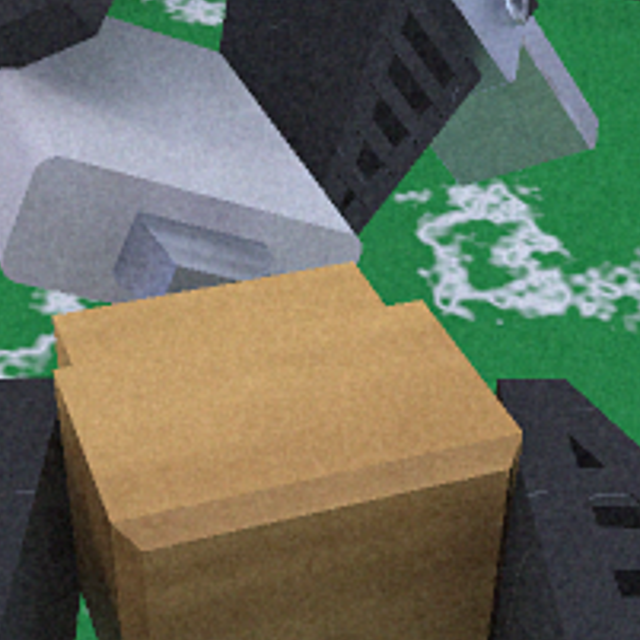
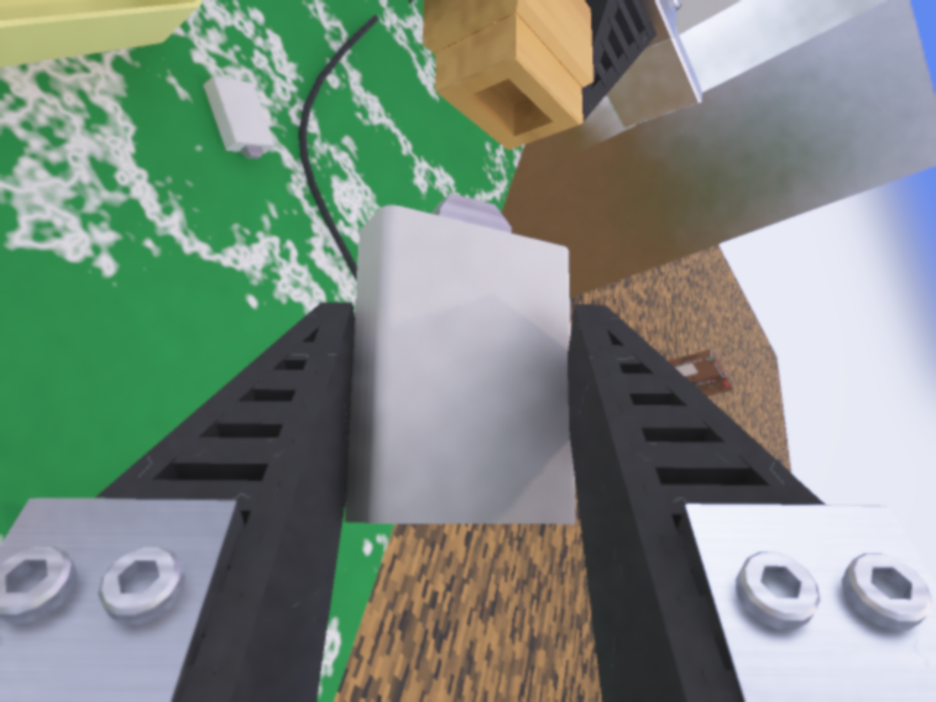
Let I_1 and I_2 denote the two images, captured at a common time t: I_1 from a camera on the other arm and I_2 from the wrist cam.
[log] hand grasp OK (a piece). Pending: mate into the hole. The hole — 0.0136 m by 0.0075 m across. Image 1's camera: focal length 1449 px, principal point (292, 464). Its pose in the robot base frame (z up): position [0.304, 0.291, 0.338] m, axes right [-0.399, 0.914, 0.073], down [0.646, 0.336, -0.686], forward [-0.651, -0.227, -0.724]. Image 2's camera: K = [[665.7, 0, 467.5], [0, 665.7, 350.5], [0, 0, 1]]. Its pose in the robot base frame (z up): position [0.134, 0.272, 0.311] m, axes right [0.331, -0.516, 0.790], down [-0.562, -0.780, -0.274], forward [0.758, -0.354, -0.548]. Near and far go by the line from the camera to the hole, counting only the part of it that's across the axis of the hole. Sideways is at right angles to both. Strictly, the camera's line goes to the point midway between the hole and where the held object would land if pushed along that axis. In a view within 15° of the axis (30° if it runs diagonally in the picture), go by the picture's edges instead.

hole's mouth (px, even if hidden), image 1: (208, 374)
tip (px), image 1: (210, 295)
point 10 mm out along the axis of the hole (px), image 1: (169, 299)
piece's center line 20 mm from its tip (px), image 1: (146, 181)
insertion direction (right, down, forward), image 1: [0.33, 0.60, -0.73]
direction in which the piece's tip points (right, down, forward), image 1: [0.33, 0.60, -0.73]
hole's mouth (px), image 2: (511, 109)
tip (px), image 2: (467, 203)
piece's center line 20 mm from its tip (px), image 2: (465, 332)
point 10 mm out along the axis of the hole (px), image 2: (512, 166)
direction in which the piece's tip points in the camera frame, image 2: [0.01, -0.97, 0.24]
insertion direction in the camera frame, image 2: [0.01, -0.97, 0.24]
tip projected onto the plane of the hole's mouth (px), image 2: (468, 104)
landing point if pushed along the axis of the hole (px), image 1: (278, 415)

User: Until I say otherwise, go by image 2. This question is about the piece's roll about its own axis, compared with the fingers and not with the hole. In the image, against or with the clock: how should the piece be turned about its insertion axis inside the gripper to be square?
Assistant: against the clock

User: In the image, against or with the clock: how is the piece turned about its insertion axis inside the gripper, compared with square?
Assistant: with the clock

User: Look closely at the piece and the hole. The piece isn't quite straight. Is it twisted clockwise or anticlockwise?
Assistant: anticlockwise

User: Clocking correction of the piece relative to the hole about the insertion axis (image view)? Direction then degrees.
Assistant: CW 25 deg

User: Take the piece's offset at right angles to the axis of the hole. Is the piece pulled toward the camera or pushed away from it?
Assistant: pulled

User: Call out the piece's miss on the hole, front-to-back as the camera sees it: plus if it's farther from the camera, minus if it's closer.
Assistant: -1.5 mm

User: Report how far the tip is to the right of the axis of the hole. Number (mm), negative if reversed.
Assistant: -6.8

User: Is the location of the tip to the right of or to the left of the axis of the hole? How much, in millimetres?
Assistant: left, 6.8 mm
